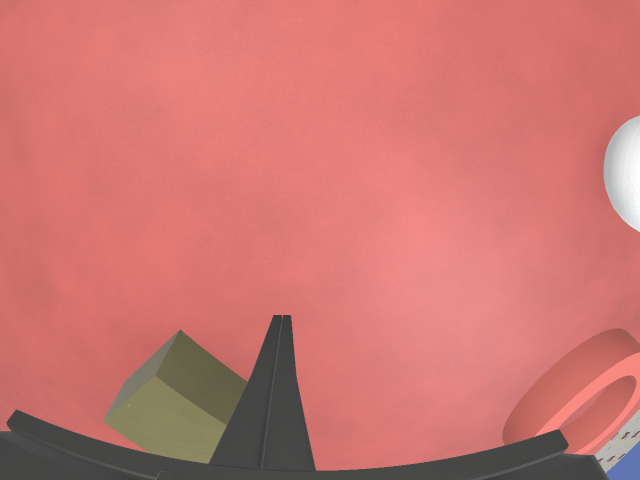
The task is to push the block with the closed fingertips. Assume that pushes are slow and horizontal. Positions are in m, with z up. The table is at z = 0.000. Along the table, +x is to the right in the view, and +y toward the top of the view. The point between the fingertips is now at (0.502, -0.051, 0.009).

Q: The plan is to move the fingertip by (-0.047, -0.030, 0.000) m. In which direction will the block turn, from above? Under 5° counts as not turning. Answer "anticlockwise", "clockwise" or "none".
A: anticlockwise

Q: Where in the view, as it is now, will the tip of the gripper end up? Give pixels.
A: (176, 383)

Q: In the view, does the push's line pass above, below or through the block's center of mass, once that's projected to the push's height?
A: Above it
